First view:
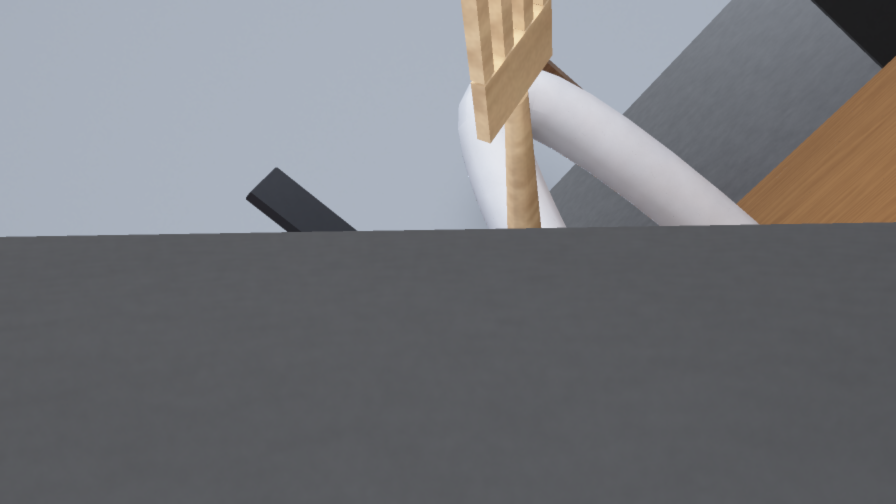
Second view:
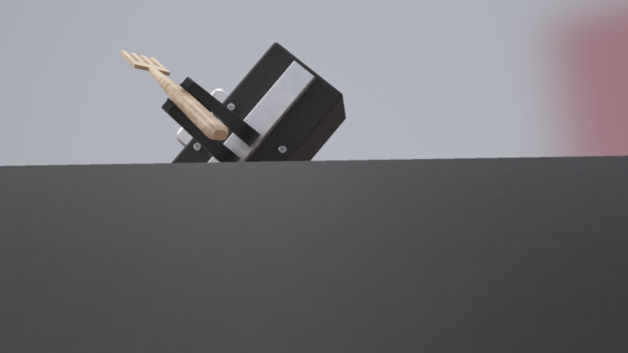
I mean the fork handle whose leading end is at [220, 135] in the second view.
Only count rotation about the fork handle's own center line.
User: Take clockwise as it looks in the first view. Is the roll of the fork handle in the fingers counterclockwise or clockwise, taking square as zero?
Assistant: Clockwise
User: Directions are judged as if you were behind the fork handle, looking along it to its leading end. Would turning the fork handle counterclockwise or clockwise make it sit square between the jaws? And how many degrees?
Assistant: Counterclockwise, 28°
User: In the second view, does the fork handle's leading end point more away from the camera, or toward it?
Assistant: Toward
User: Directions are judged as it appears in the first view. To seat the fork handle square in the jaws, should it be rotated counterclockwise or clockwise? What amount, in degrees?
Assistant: Counterclockwise, 28°
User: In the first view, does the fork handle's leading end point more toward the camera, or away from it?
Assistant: Away
